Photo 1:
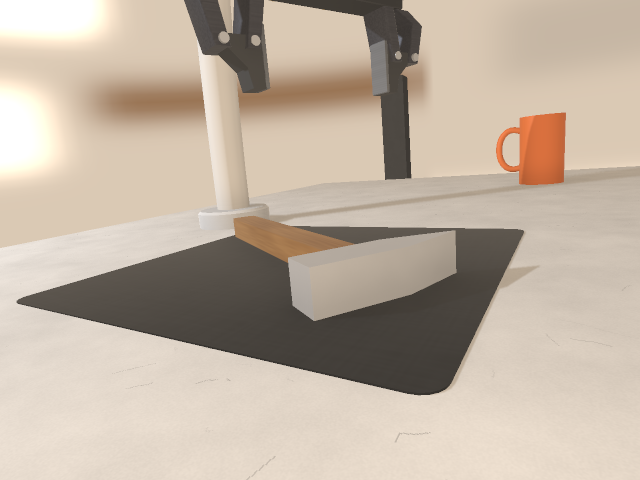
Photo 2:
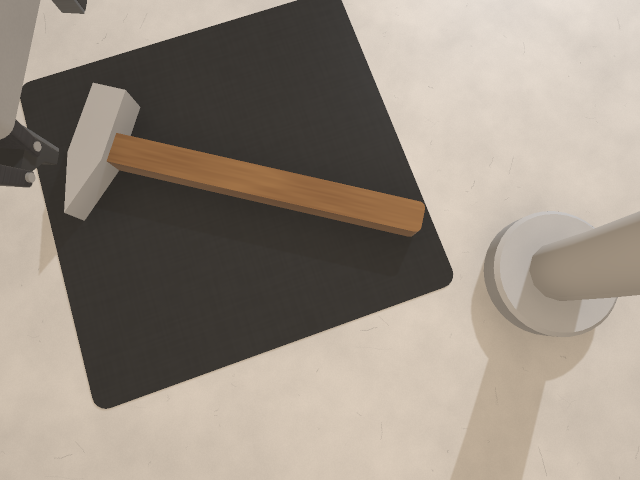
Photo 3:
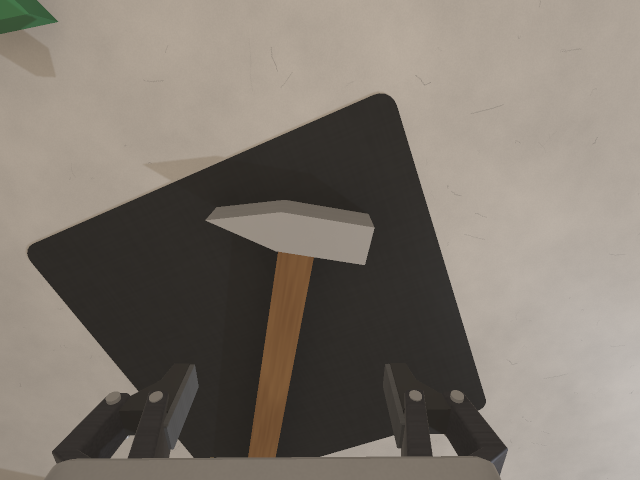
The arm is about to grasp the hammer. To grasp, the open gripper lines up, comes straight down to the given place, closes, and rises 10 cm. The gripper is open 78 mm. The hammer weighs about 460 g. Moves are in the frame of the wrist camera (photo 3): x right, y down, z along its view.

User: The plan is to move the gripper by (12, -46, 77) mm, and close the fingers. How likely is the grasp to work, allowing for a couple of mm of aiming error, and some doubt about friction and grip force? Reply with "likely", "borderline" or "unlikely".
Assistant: borderline

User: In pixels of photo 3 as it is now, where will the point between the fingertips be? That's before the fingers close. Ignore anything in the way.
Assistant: (320, 256)

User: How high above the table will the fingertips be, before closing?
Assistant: 19 mm

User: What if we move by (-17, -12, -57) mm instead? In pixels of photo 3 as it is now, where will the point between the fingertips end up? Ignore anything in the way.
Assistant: (205, 414)

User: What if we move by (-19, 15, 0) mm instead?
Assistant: (244, 410)
